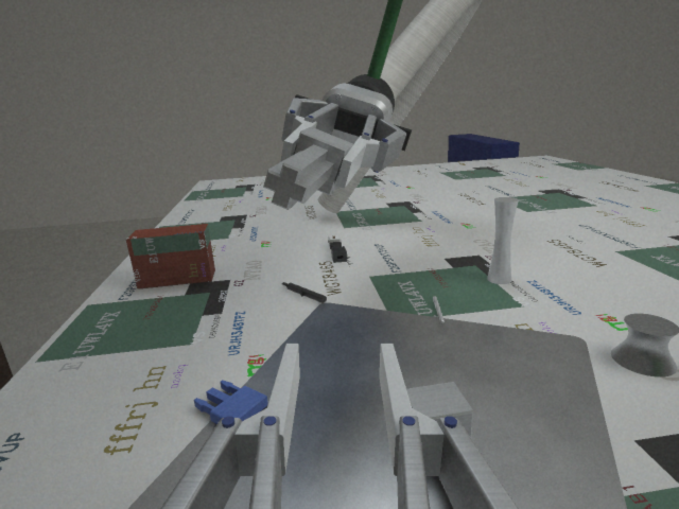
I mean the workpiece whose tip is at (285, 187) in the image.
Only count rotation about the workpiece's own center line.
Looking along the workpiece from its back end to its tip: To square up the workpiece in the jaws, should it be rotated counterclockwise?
no
